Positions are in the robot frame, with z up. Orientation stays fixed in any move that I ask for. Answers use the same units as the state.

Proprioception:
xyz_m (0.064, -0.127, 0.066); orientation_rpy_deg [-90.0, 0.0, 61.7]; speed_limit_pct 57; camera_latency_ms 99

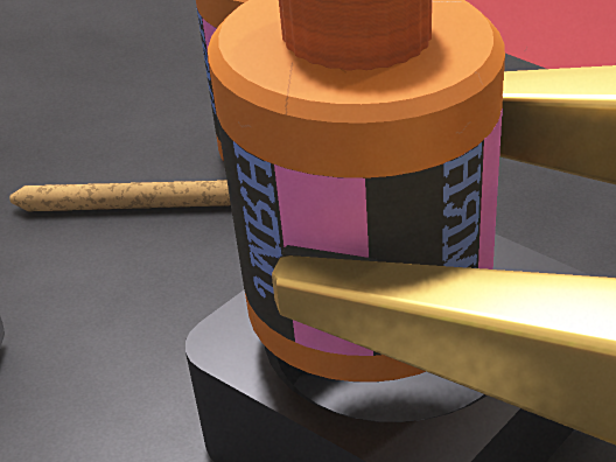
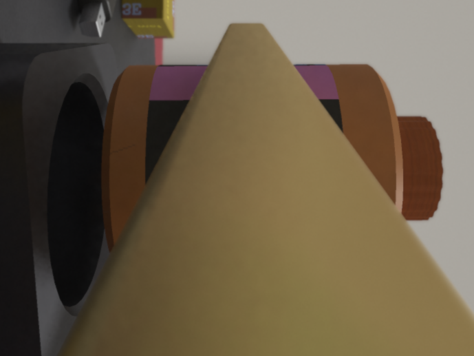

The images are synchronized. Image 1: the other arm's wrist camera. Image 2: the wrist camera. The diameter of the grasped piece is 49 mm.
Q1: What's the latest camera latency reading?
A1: 99 ms
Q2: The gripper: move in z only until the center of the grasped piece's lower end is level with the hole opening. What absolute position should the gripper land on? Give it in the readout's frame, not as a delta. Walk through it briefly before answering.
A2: Now at (0.064, -0.127, 0.066)
Move by (0.000, 0.000, -0.008)
x: 0.064 + 0.000 = 0.064
y: -0.127 + 0.000 = -0.127
z: 0.066 - 0.008 = 0.058
Answer: (0.064, -0.127, 0.058)
